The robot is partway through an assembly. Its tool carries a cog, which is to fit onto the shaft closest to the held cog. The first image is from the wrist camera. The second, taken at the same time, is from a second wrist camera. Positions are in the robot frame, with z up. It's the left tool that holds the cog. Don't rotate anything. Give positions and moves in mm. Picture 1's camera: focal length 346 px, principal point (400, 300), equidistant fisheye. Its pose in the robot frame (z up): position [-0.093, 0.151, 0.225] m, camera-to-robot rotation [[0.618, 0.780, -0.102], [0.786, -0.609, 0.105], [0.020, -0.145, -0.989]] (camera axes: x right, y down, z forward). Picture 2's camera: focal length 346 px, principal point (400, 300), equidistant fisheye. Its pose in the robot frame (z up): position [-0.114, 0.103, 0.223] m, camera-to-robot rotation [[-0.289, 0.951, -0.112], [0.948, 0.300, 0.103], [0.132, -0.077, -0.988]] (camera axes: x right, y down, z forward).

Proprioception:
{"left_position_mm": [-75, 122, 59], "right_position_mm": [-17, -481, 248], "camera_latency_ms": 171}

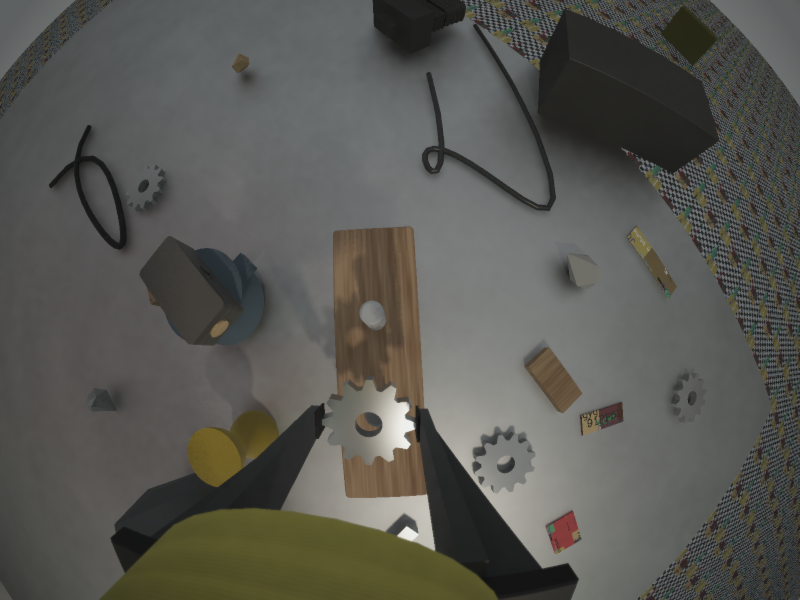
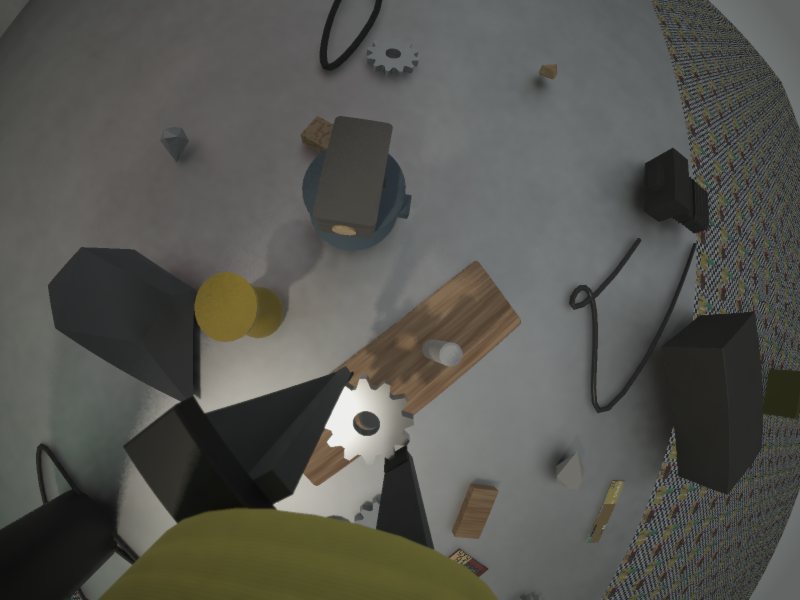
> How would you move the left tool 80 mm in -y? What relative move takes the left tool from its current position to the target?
[0, -80, 0]
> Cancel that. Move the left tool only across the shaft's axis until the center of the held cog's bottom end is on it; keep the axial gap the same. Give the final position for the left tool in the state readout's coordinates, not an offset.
[-73, 125, 59]
